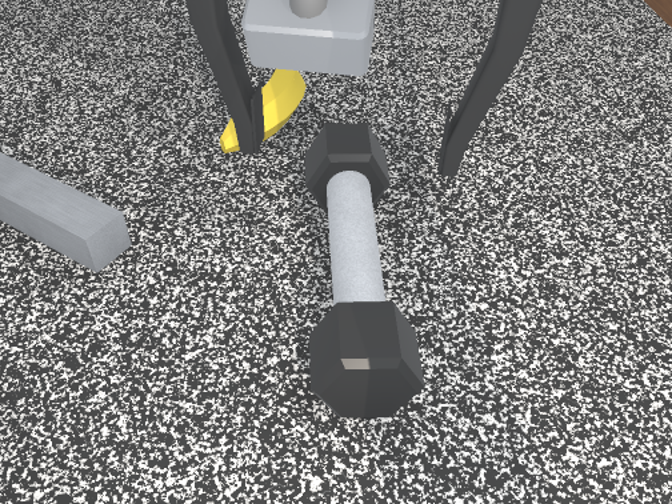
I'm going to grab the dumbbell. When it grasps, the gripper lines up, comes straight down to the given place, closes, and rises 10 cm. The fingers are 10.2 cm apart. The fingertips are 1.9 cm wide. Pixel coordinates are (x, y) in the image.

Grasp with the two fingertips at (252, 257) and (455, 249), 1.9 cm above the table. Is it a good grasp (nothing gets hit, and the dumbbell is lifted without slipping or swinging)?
Yes
